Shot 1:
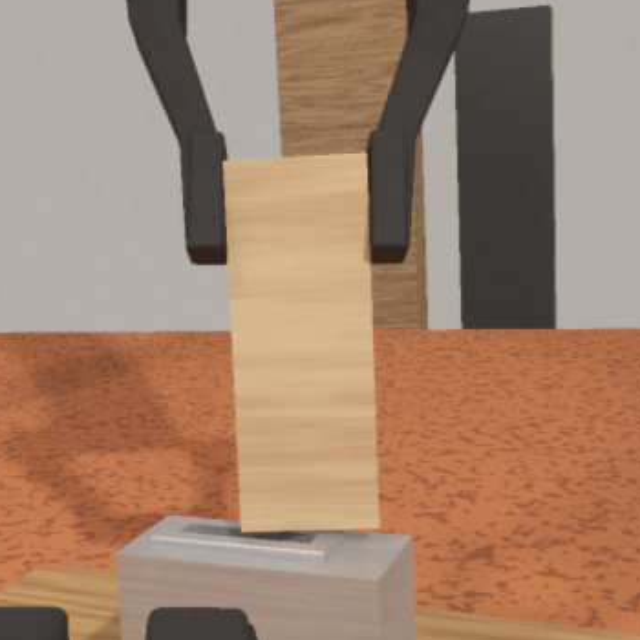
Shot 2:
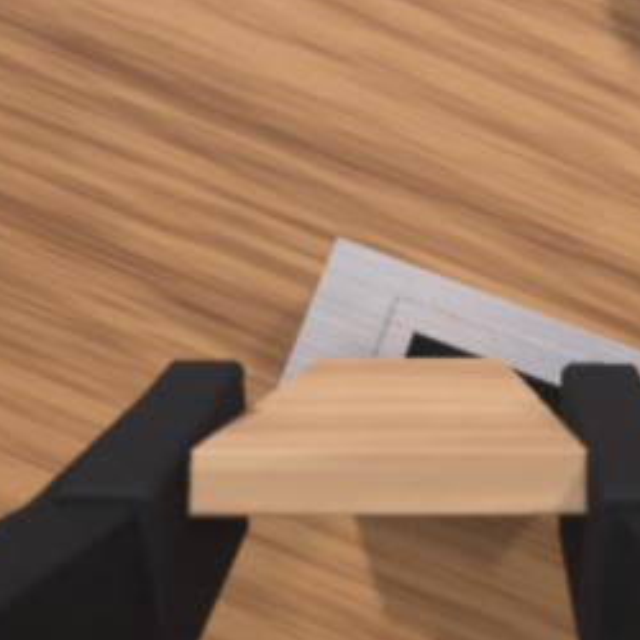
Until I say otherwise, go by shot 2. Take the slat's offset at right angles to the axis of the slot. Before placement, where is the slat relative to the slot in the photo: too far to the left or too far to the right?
It's too far to the left.

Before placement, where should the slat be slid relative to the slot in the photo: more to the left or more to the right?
It should be slid more to the right.

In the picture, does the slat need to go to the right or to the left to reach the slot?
It needs to go to the right.

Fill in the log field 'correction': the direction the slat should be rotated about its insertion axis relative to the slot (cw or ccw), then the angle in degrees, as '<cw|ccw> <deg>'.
cw 20.1

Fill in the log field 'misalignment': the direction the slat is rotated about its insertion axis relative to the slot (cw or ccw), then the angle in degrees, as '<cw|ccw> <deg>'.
ccw 20.1

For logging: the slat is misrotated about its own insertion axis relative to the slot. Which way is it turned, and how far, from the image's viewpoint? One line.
counterclockwise 20.1 degrees

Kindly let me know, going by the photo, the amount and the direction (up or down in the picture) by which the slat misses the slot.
Up, 1.7 mm

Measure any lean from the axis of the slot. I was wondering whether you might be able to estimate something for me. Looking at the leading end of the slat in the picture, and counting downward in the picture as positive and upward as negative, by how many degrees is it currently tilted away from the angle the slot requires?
-2.4°

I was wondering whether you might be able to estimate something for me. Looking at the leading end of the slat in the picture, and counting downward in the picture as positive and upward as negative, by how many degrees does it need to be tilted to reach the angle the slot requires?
+2.4°
